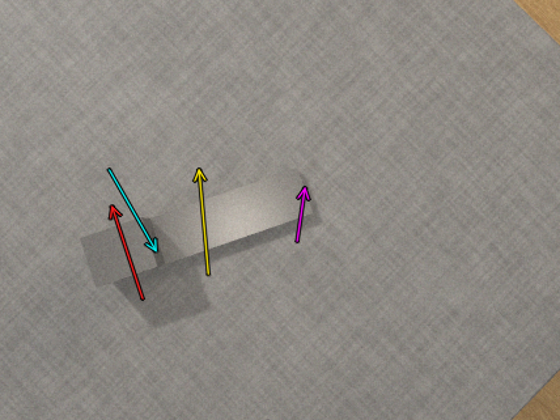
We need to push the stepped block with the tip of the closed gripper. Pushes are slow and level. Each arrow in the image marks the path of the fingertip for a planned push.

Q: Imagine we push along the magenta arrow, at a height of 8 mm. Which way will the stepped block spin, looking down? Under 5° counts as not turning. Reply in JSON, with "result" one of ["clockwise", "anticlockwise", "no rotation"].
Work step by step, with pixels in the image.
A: The push goes from (297, 241) to (304, 188).
In the image, it goes mostly up.
The center of mass is at (166, 237).
The push's line passes right of the center of mass.
Pushing up, right of the center of mass, turns it counterclockwise.
Answer: {"result": "anticlockwise"}
